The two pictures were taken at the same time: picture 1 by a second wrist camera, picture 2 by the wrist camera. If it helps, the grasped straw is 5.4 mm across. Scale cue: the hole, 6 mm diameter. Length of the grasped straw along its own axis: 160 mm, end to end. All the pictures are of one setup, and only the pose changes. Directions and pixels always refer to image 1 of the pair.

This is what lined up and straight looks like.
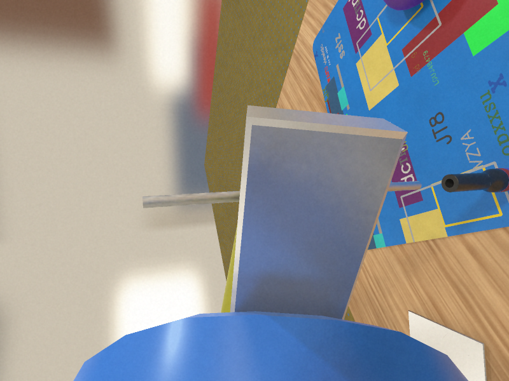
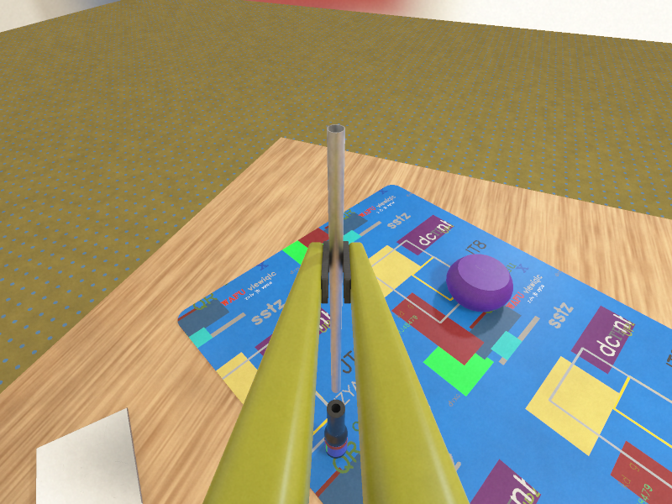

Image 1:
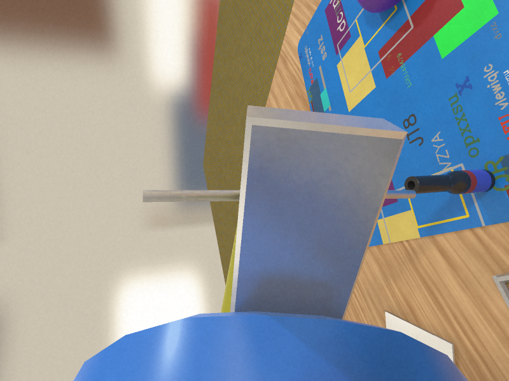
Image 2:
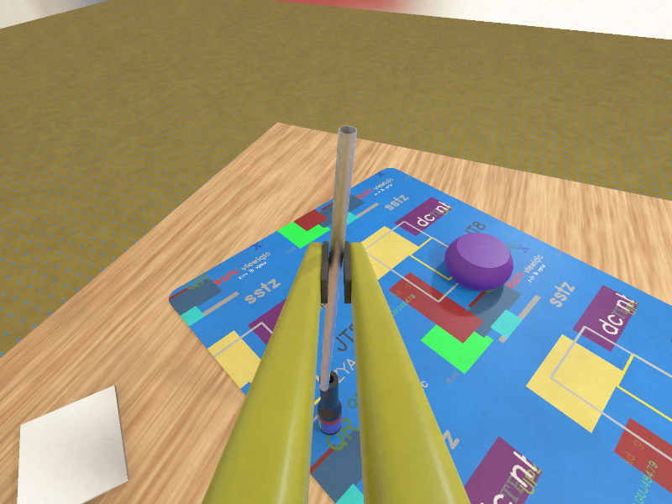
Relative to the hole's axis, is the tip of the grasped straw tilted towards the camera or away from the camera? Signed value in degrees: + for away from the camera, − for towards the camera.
2
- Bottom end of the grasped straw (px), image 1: (412, 194)
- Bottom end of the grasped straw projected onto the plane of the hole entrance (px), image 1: (418, 193)
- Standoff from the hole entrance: 4.8 mm

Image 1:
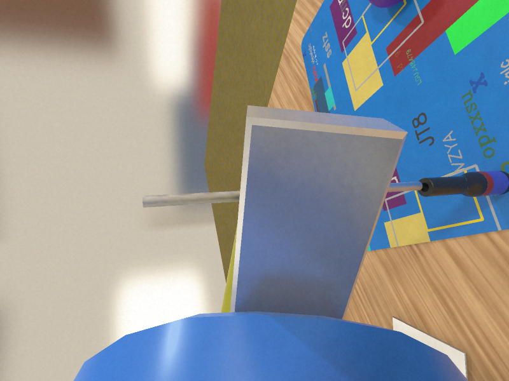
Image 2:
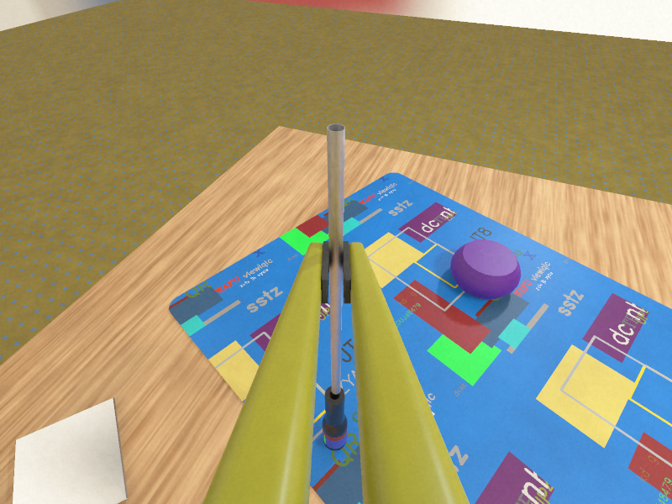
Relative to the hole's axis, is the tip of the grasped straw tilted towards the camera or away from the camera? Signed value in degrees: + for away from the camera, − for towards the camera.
0
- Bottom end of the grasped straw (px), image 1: (418, 185)
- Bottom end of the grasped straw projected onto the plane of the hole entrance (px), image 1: (423, 185)
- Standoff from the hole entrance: 3.9 mm

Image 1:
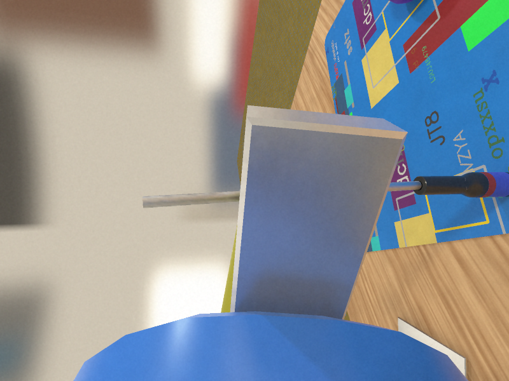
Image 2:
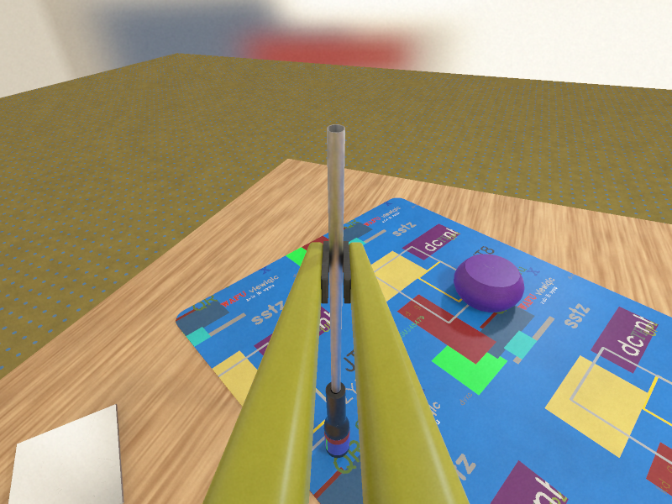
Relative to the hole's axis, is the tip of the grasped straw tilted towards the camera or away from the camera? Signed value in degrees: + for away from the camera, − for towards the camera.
7
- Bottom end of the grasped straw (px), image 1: (417, 185)
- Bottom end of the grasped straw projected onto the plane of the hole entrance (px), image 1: (418, 185)
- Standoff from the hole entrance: 0.8 mm
